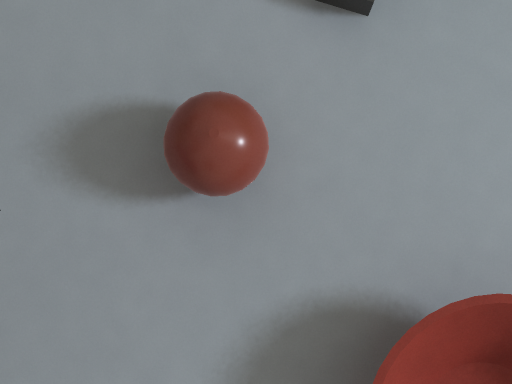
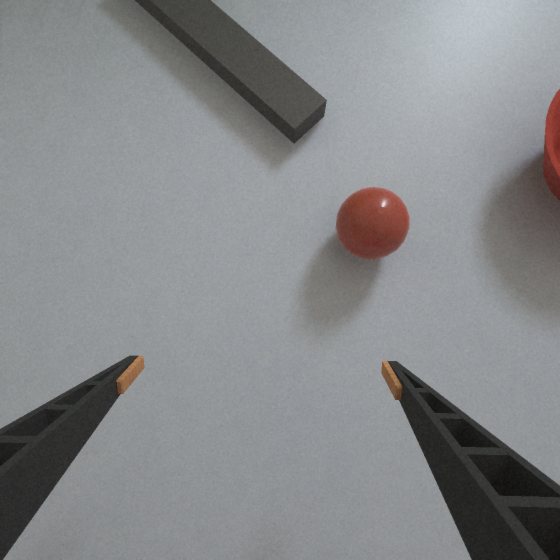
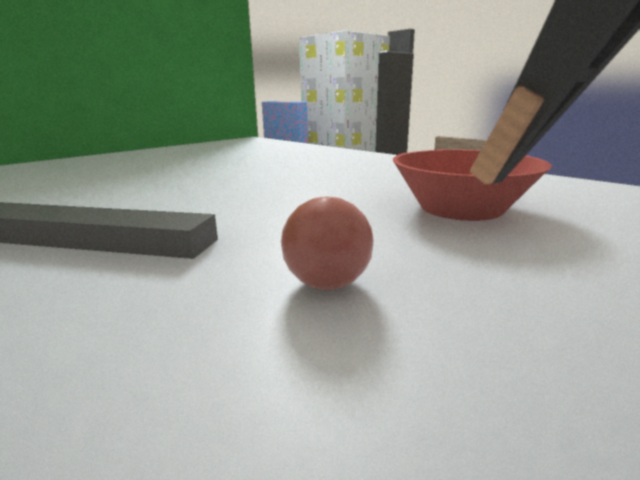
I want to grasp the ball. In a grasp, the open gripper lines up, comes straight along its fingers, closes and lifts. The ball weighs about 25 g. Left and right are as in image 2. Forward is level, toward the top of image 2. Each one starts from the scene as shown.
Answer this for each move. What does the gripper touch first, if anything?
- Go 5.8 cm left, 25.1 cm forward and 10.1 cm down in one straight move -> The plastic bar
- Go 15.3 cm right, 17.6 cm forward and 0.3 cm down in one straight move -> Nothing
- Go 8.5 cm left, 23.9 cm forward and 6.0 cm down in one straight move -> The plastic bar
